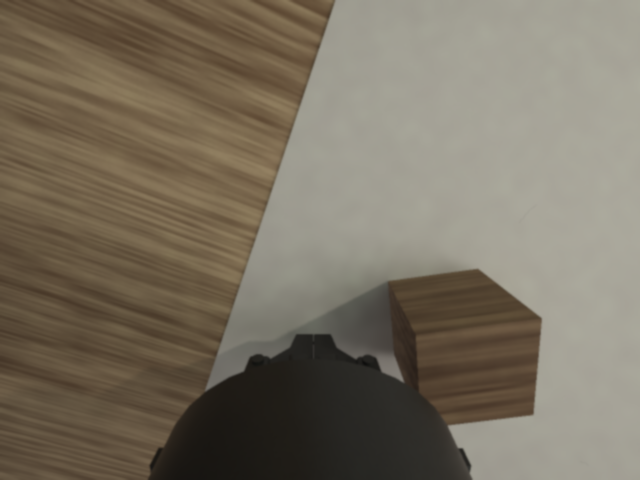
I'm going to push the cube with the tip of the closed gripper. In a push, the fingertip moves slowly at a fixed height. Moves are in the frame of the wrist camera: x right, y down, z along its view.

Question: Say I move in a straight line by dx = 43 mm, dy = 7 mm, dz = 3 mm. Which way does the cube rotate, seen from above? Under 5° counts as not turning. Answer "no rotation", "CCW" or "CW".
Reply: CCW

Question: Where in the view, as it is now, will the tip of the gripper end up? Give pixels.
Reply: [410, 363]

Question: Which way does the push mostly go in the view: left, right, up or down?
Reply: right

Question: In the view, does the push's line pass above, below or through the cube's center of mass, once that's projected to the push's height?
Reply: Below it
